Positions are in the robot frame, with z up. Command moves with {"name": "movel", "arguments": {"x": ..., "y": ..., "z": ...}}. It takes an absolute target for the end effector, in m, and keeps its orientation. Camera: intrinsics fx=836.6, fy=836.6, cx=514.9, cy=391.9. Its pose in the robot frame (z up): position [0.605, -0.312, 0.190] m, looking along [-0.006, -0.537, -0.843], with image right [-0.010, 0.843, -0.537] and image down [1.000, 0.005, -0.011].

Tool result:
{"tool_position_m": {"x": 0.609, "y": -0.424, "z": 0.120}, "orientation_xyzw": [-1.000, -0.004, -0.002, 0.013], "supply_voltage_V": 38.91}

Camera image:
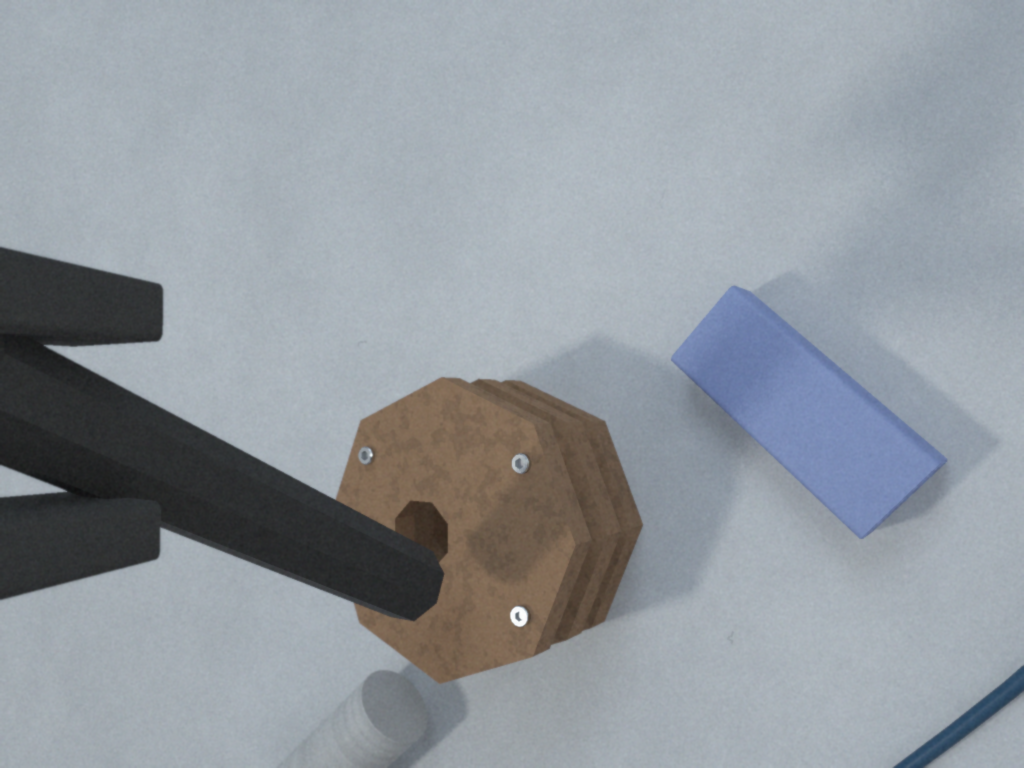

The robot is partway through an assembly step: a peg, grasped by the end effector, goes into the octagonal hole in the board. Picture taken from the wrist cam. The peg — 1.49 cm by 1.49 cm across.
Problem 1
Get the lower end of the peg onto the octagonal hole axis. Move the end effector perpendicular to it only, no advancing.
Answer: {"name": "movel", "arguments": {"x": 0.602, "y": -0.435, "z": 0.120}}
